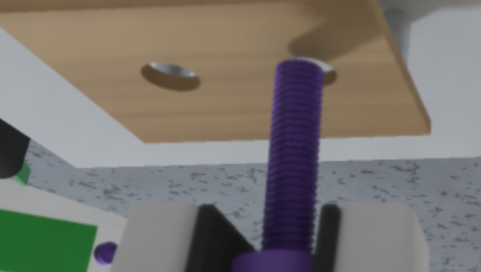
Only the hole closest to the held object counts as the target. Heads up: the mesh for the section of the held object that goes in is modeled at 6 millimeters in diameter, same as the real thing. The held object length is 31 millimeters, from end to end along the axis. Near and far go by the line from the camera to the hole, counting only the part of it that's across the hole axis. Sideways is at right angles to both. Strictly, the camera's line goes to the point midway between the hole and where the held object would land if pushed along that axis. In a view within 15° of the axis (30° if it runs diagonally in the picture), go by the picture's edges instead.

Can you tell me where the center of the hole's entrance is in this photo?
[308, 72]
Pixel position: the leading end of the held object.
[300, 70]
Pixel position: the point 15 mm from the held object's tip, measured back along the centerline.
[292, 179]
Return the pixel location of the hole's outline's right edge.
[337, 78]
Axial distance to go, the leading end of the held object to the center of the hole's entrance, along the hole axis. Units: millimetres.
2.0 mm
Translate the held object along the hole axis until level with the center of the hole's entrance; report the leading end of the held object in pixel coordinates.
[302, 56]
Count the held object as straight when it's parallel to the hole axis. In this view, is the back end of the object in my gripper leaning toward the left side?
No
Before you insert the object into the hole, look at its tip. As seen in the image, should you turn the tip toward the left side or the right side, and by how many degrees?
The right side, 4 degrees
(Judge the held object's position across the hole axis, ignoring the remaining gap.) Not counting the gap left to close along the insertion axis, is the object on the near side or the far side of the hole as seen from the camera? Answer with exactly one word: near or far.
near
